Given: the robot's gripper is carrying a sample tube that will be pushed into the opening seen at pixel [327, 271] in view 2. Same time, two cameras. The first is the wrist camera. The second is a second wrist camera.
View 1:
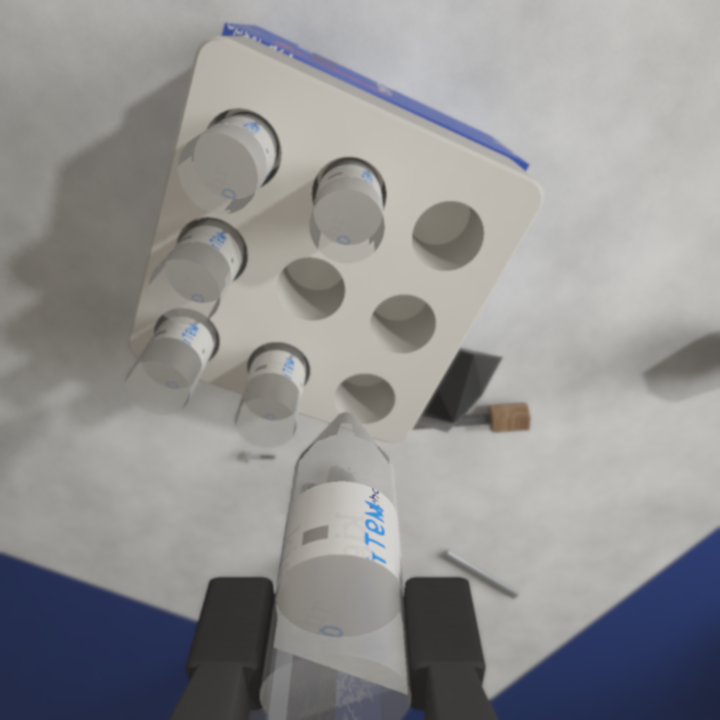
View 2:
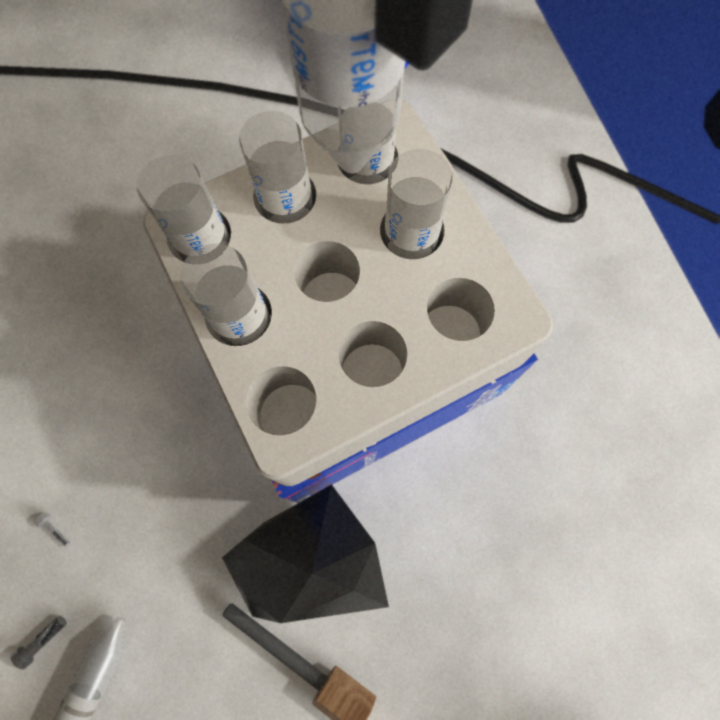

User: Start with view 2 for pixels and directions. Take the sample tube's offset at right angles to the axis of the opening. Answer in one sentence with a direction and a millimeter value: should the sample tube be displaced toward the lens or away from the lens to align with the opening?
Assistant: It should be displaced 9.6 mm away from the lens.
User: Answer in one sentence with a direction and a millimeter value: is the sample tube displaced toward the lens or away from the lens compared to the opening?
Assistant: It is displaced 9.6 mm toward the lens.
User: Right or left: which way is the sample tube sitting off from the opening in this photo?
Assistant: right
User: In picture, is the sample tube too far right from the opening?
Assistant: Yes
